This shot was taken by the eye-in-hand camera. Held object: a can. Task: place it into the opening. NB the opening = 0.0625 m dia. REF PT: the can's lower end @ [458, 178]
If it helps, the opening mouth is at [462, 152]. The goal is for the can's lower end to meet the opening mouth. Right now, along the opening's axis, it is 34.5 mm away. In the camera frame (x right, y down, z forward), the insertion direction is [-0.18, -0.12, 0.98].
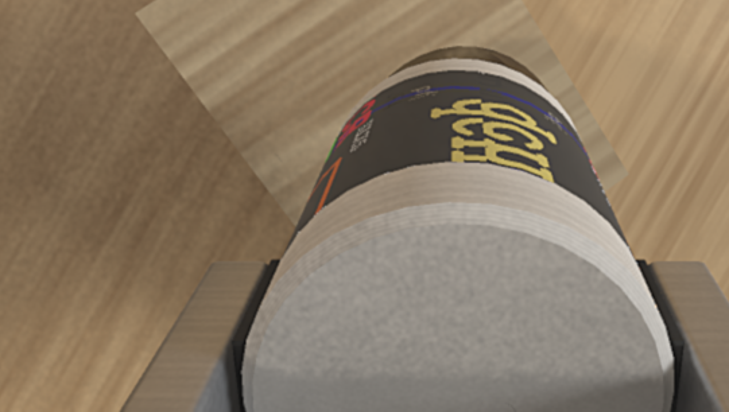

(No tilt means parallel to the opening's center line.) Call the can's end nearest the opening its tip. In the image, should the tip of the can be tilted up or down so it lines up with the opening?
down
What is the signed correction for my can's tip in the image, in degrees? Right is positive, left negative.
-10°
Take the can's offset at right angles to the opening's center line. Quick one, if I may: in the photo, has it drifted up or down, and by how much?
Up, 1.1 mm
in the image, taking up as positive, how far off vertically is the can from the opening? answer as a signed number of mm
+1.1 mm
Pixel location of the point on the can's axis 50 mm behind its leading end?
[458, 305]
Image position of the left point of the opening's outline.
[355, 156]
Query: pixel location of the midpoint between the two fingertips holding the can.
[458, 303]
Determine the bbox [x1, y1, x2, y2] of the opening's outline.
[355, 46, 563, 254]
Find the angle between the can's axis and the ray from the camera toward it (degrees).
26 degrees
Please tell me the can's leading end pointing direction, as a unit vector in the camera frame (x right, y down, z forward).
[0.00, -0.31, 0.95]
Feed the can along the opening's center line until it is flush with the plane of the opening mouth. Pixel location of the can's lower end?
[436, 149]
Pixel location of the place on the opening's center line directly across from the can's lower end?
[489, 181]
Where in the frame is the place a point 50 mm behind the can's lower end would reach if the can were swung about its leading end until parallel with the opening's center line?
[511, 251]
